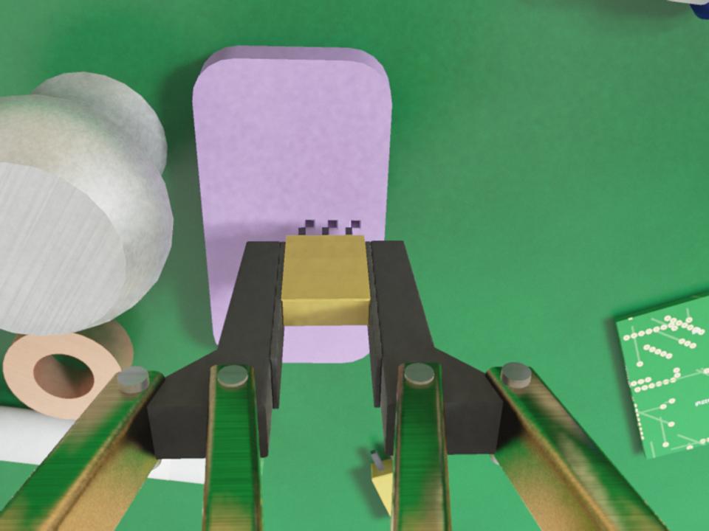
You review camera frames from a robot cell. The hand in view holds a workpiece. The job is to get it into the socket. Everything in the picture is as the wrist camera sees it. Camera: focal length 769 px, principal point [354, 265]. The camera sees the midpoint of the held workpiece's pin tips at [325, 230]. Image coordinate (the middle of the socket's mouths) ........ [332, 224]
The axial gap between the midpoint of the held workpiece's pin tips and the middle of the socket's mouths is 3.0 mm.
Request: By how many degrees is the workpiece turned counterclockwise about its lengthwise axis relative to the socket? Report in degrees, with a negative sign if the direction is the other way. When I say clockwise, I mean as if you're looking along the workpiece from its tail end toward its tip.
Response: +0.8

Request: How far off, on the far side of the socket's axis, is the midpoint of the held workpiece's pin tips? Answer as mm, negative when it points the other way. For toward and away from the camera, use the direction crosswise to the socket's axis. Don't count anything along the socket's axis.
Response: -0.3

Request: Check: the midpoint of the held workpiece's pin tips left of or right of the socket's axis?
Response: Left

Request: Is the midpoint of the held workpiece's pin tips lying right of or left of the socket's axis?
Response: Left

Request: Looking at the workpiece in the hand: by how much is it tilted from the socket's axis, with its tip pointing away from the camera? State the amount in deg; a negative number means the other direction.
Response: +1.1
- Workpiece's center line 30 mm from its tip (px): [325, 308]
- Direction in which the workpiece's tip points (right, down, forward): [-0.04, -0.53, 0.85]
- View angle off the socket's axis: 29.8°
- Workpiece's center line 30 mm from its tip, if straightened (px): [324, 311]
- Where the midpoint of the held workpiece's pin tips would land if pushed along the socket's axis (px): [325, 223]
